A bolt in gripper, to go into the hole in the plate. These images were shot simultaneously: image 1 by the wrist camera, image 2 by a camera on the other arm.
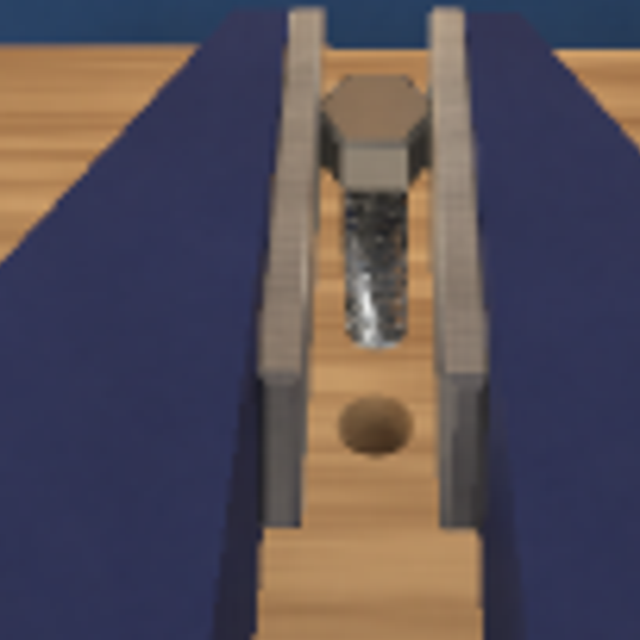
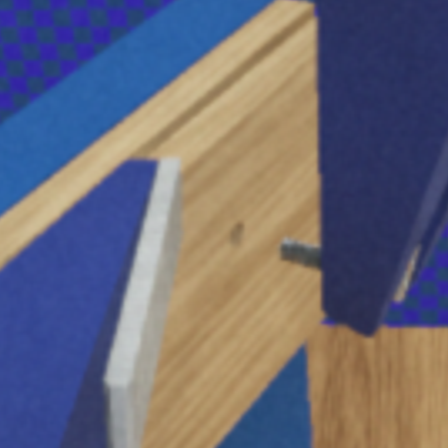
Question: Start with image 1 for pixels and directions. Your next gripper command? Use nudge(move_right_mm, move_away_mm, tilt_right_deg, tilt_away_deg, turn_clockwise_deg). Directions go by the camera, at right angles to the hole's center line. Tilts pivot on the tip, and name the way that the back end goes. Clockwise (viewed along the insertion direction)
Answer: nudge(0.0, 0.0, 0, 0, 0)
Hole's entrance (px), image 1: (375, 425)
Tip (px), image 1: (376, 328)
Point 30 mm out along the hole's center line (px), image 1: (376, 80)
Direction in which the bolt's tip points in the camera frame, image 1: [0.02, 0.78, 0.63]
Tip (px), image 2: (283, 248)
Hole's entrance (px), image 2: (237, 235)
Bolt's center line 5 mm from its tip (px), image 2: (309, 255)
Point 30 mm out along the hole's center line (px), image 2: (395, 278)
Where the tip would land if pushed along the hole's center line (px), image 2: (237, 236)
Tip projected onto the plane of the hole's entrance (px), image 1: (376, 424)
